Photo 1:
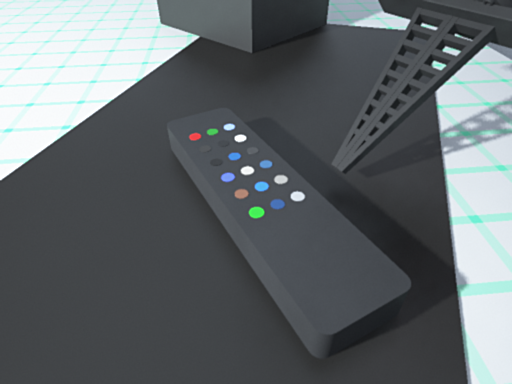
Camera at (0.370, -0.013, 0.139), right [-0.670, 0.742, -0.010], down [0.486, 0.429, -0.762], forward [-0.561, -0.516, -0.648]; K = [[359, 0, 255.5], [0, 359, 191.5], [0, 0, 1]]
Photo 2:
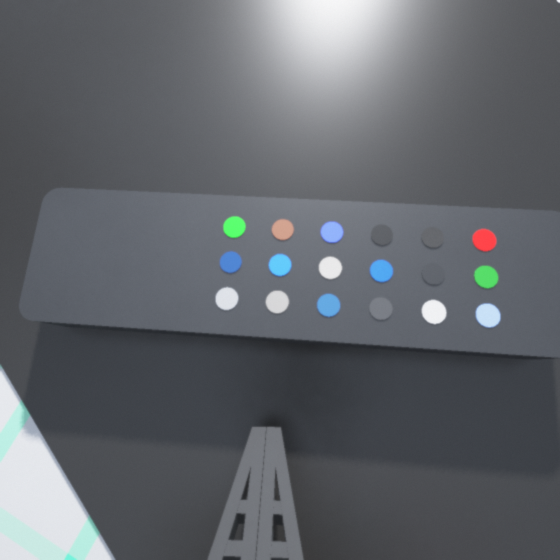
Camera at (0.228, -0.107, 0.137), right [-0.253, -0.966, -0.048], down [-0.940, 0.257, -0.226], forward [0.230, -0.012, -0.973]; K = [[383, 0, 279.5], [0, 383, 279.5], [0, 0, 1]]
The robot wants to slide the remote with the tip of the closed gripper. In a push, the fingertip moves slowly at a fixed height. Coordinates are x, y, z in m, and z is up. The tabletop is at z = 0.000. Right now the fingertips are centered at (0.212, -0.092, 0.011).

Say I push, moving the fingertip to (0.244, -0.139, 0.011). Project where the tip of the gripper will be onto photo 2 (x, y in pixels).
(380, 293)

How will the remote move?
It slides, and turns counterclockwise by about 15° (seen from above).

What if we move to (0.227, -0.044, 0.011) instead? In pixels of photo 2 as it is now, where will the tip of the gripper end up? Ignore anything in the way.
(109, 421)

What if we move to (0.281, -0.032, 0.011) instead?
(51, 273)
